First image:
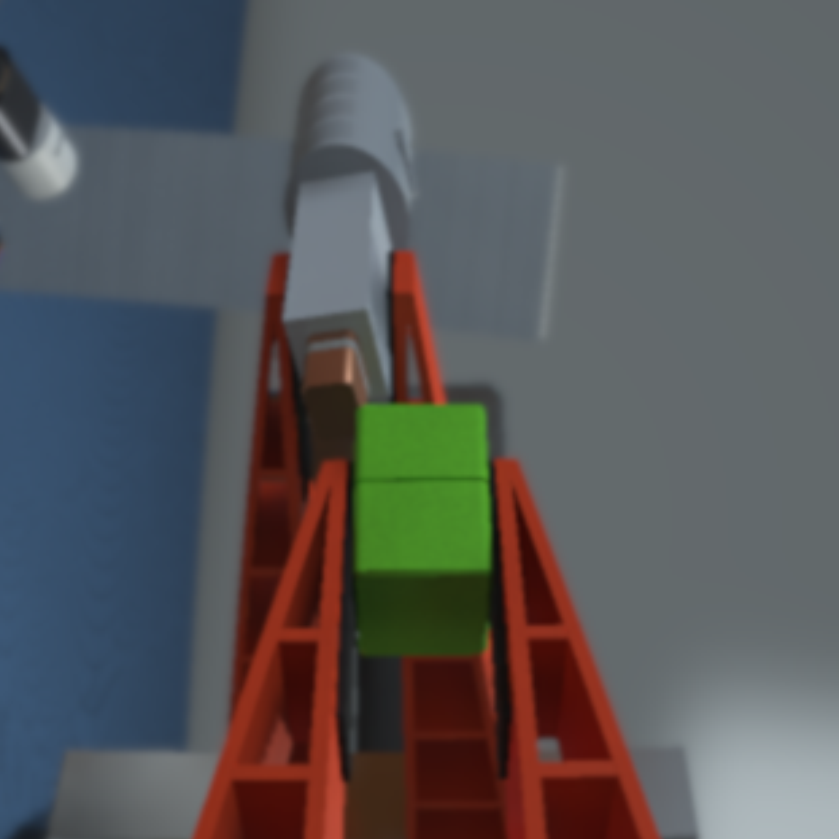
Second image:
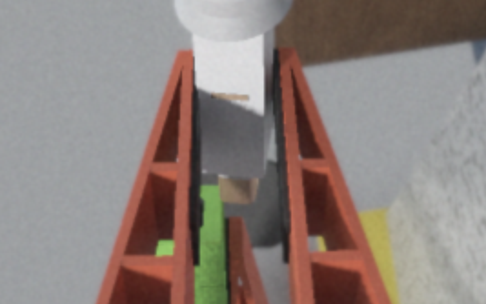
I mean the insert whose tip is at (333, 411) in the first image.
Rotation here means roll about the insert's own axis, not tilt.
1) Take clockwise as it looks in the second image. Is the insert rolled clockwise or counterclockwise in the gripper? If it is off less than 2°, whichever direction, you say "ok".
clockwise
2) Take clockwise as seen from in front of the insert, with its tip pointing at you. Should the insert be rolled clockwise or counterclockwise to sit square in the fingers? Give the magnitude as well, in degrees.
clockwise, 9°
